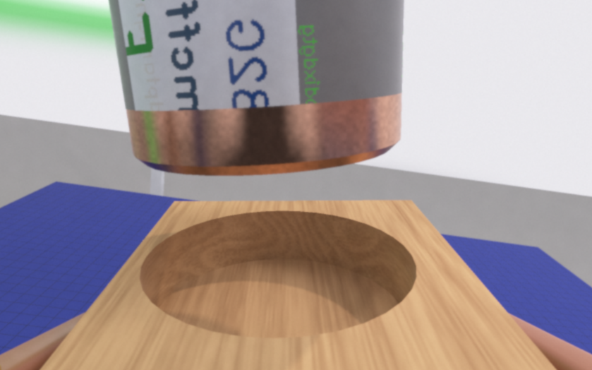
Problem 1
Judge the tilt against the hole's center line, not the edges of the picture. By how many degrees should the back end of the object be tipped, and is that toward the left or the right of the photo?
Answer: 2.6°, toward the right.

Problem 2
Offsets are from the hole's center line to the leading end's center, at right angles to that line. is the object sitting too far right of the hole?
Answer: no

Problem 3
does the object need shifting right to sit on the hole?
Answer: yes

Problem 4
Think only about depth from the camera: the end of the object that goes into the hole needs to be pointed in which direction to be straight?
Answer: Away from the camera

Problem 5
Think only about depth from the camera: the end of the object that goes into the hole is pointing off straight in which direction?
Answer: Toward the camera

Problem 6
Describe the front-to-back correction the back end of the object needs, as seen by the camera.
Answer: Leaning toward the camera

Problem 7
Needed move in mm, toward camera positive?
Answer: 7.5 mm

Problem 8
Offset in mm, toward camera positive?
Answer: -7.5 mm
